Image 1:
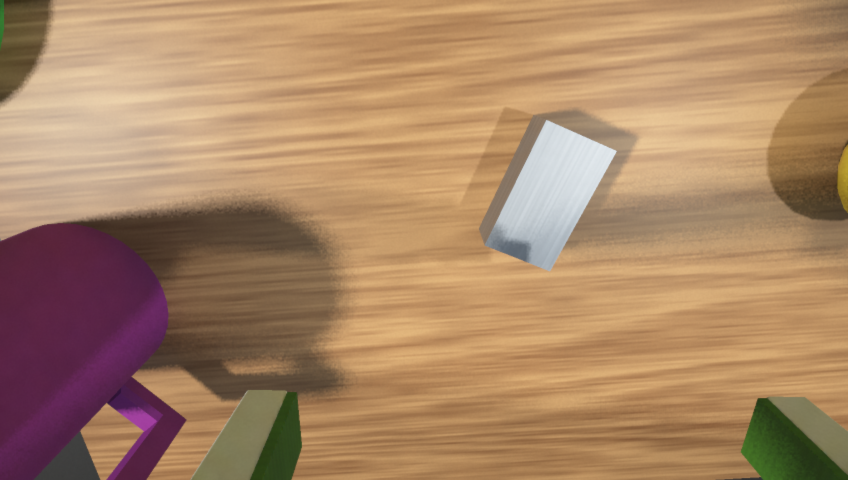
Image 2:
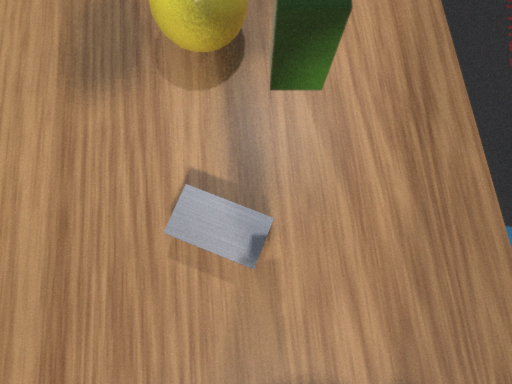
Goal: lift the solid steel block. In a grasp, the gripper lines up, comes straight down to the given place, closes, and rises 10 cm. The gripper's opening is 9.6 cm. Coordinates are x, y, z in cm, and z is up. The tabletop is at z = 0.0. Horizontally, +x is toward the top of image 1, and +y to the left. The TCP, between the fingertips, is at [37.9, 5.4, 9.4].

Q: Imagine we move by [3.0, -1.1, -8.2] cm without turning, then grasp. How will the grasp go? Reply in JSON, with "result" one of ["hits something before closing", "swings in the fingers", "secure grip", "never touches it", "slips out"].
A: {"result": "secure grip"}
